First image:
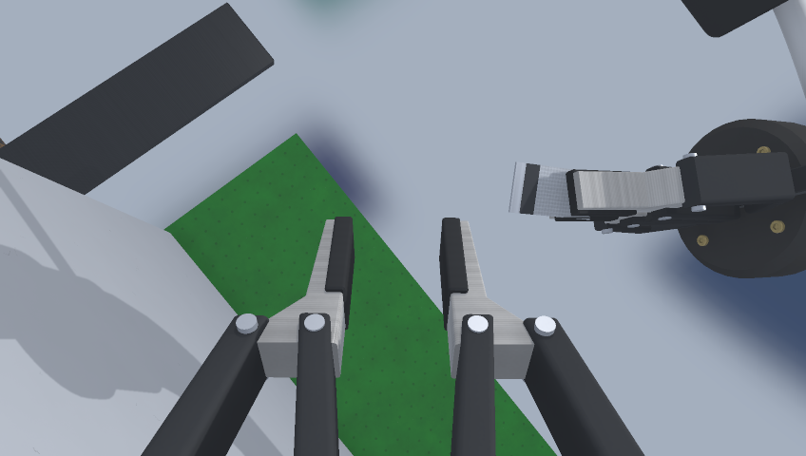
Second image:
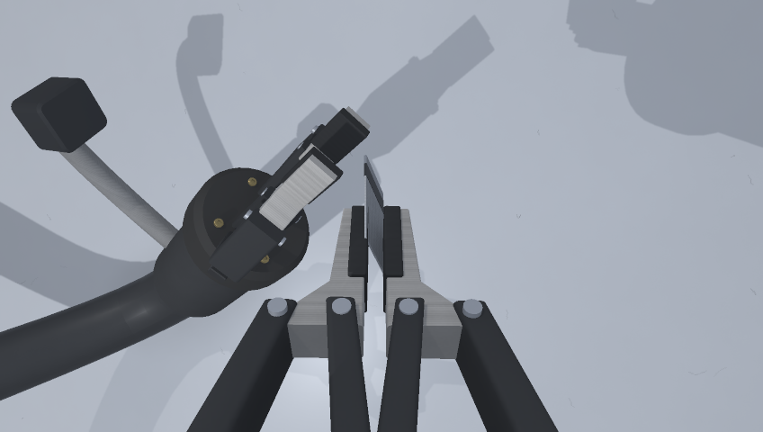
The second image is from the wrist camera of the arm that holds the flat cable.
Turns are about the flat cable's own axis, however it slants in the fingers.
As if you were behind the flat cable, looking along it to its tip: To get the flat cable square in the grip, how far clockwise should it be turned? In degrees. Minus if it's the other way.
+19

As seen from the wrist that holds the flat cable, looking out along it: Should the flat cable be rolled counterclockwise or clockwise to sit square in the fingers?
Clockwise

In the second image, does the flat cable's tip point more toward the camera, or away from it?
Away
